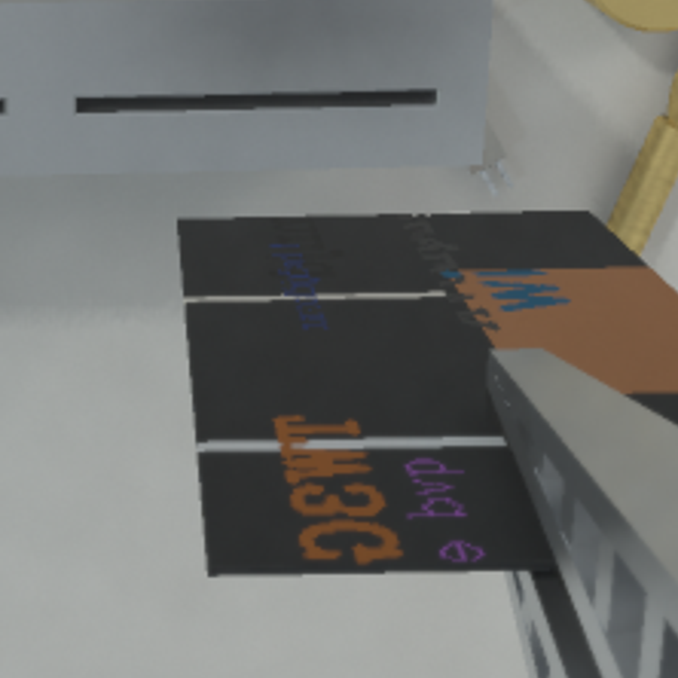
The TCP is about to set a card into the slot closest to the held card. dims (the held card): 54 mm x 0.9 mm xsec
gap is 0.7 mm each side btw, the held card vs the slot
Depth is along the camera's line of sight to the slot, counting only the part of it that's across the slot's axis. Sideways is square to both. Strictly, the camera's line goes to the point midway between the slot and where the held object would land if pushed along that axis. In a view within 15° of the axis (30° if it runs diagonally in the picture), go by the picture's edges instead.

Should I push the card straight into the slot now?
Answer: Not yet. Swing the card's rear end 3.5° farther from the camera, pivoting on its tip. Shift the card 10.6 mm left and 10.5 mm closer to the camera. Then slide it straight in.
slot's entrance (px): [256, 102]
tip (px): [382, 217]
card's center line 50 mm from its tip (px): [468, 367]
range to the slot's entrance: 21.4 cm
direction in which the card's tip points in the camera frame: [0.00, -0.29, 0.96]
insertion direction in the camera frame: [0.00, -0.35, 0.94]
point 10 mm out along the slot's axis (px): [261, 121]
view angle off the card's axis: 19.6°
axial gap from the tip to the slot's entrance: 35.0 mm
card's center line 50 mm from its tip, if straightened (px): [467, 398]
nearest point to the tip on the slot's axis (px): [278, 176]
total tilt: 3.8°
